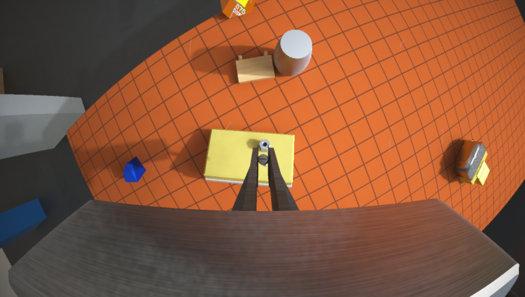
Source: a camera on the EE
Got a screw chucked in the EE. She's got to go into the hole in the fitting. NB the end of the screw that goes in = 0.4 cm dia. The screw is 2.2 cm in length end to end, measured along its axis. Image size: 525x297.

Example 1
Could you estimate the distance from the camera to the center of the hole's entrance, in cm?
21.5 cm
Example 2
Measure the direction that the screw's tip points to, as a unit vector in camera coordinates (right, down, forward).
[0.09, 0.23, 0.97]
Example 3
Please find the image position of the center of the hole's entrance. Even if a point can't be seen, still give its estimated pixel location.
[264, 144]
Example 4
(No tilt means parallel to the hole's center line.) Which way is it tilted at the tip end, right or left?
right
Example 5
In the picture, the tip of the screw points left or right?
right
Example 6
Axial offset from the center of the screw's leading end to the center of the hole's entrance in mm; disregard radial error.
Hard to tell at this size: roughly 9 to 31 mm. A closer look would settle it.
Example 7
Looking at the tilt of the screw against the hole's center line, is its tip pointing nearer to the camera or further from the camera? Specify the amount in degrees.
Further, 6°
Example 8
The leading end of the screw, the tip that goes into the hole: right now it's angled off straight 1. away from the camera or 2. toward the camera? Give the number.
1
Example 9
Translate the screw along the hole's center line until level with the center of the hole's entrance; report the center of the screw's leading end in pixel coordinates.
[264, 172]
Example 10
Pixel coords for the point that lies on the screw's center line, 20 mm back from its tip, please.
[263, 159]
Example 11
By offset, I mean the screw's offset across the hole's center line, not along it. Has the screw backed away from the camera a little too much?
No
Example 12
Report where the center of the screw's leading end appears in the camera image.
[265, 164]
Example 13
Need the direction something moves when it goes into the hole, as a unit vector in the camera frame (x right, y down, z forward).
[0.00, 0.32, 0.95]
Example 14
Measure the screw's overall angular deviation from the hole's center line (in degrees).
8°
